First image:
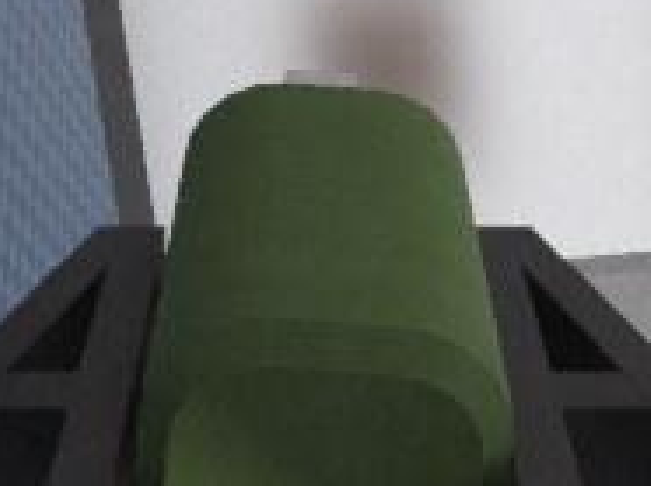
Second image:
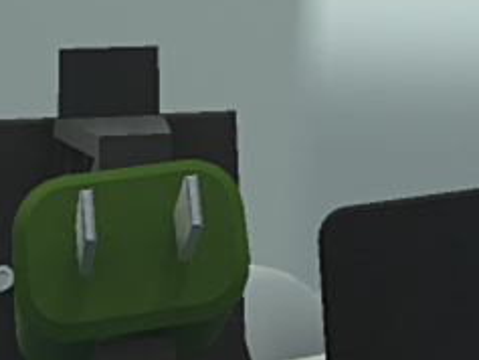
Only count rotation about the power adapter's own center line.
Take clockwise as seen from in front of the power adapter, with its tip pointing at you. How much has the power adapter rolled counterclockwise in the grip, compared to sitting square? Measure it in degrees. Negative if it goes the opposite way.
5
